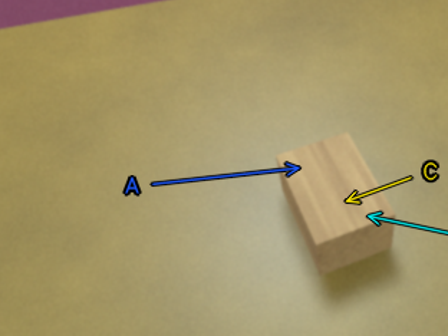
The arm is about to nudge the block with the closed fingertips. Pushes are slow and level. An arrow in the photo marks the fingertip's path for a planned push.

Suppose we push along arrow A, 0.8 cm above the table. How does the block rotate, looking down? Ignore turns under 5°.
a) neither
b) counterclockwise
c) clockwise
c
